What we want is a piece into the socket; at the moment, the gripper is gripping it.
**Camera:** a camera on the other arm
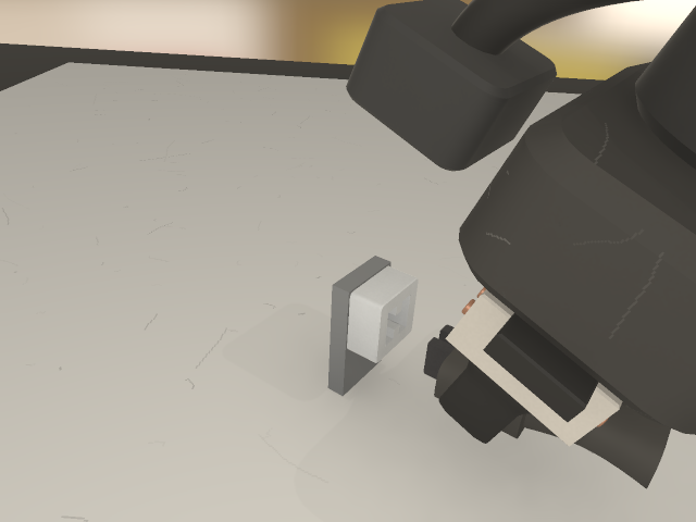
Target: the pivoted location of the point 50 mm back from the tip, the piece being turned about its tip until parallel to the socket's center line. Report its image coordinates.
(592,421)
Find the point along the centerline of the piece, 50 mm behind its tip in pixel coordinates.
(592,421)
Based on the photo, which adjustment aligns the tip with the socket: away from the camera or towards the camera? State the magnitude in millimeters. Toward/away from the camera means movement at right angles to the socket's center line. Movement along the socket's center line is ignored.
towards, 3 mm
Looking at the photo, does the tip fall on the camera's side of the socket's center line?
no
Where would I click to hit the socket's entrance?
(397,320)
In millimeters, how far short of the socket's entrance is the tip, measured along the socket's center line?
14 mm
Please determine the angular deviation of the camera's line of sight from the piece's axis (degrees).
72°
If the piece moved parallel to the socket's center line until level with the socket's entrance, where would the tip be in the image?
(396,330)
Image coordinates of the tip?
(434,348)
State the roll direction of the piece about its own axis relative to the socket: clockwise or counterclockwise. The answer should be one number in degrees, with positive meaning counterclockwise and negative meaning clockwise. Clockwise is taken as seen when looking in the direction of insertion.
0
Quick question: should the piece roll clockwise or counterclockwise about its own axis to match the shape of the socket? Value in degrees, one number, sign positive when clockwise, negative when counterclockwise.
0
